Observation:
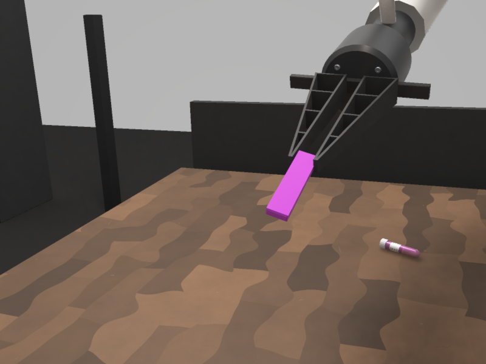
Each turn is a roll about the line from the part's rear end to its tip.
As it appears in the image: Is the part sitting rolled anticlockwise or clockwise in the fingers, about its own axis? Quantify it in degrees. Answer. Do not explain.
clockwise, 14°
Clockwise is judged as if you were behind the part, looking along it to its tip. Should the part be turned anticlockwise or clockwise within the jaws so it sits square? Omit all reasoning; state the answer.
clockwise
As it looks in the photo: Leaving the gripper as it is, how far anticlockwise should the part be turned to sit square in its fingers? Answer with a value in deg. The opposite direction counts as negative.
14
